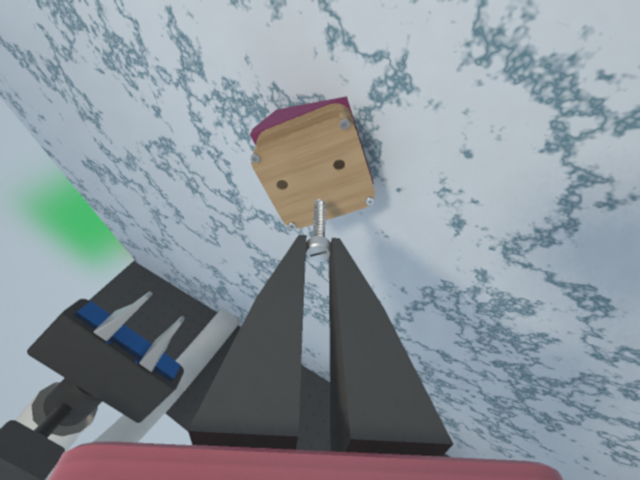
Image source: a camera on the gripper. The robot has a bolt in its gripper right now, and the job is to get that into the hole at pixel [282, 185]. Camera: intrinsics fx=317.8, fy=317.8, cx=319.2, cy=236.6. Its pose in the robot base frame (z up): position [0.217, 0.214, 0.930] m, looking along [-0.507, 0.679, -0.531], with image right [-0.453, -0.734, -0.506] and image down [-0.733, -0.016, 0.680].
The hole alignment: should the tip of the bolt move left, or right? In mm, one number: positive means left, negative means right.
27

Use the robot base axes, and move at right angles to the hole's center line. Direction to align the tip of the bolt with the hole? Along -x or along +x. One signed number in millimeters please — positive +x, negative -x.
19

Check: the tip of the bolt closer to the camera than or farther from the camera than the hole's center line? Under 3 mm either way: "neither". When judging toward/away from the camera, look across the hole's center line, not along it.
Farther

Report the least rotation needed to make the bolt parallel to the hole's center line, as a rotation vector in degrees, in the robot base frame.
[4, 2, 2]

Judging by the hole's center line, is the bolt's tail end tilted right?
No

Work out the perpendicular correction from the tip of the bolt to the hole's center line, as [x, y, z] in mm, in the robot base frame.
[19.1, 15.9, 12.2]

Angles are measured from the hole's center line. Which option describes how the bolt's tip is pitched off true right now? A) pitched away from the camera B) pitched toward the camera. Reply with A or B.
B

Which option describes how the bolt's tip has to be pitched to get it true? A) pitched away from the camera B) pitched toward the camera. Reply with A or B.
A

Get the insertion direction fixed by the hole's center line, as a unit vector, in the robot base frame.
[0.07, 0.55, -0.83]

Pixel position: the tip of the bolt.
x=319, y=203

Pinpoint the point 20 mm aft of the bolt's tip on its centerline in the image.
x=319, y=221

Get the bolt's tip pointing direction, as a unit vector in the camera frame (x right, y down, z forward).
[0.02, -0.68, 0.74]

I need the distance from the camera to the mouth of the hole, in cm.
23.0 cm

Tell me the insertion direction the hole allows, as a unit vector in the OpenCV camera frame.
[-0.02, -0.63, 0.78]

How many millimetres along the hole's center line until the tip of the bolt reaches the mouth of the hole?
12 mm

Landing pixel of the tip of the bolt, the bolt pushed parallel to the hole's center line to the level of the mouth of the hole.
x=319, y=194

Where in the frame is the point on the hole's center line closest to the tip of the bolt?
x=280, y=193
